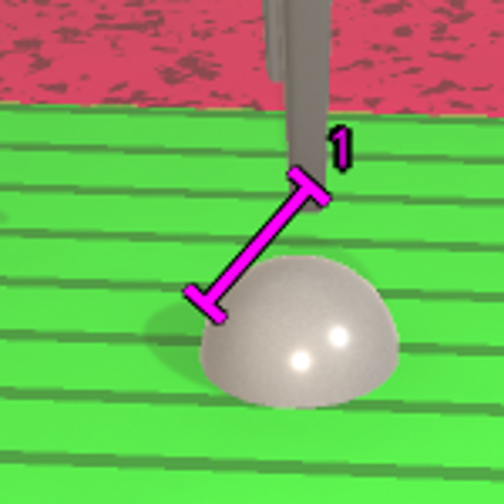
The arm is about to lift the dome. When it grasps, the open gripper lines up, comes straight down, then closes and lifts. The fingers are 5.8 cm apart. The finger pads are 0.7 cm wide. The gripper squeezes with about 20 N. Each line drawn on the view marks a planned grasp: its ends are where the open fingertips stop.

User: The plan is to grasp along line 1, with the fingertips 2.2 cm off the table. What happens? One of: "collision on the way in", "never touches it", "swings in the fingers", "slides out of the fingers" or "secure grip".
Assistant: never touches it
